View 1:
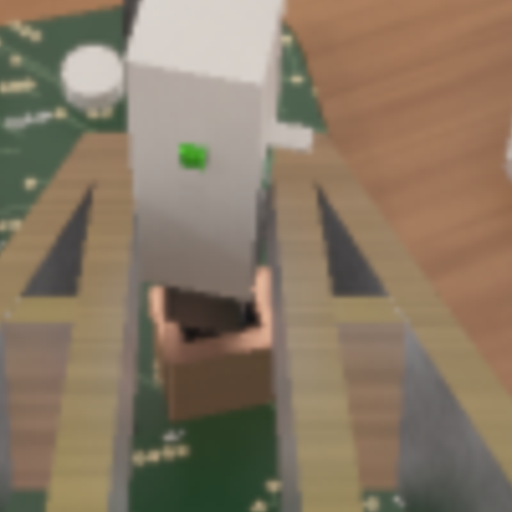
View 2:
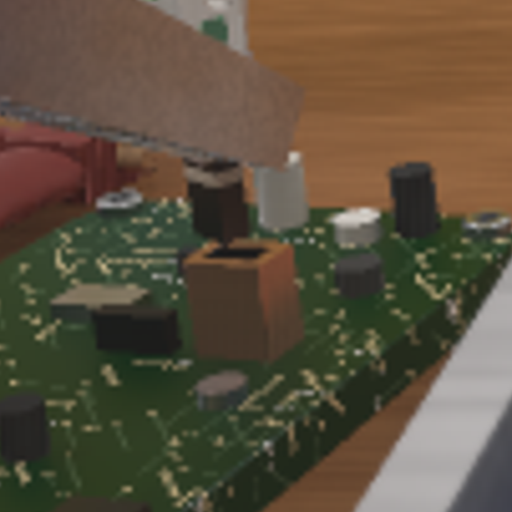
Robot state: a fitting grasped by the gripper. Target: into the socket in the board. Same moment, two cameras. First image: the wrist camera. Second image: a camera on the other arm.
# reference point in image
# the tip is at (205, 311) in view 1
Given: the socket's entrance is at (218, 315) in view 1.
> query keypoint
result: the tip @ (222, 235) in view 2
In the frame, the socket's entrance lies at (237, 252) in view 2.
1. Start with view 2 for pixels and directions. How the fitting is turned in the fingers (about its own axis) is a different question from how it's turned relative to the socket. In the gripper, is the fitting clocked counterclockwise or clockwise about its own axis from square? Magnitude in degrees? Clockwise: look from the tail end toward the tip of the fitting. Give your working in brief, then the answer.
Across its tip, its midline runs from (209, 240) to (235, 230)
Square in the fingers, that would run from (211, 240) to (233, 230)
So it's rolled about 12° clockwise
So: clockwise, 12 degrees
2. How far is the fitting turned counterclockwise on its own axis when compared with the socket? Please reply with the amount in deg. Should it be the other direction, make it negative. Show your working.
Across its tip, its midline runs from (209, 240) to (235, 230)
Matched to the socket, that would run from (214, 241) to (231, 229)
So it's rolled about 24° clockwise
So: -24
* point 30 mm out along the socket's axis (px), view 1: (221, 121)
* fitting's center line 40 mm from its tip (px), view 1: (205, 27)
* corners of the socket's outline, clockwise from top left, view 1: (174, 303), (252, 288), (262, 327), (183, 342)
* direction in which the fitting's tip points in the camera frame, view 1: [0.00, 0.54, 0.84]
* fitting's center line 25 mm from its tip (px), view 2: (192, 30)
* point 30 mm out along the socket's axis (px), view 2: (201, 6)
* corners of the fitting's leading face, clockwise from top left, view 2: (194, 234), (220, 225), (251, 236), (225, 245)
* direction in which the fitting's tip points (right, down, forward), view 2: [0.08, 0.97, 0.24]
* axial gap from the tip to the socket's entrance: 2.3 mm
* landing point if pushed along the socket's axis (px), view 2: (225, 253)
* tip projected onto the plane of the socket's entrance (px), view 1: (205, 323)
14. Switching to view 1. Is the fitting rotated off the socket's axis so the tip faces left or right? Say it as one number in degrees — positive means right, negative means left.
0
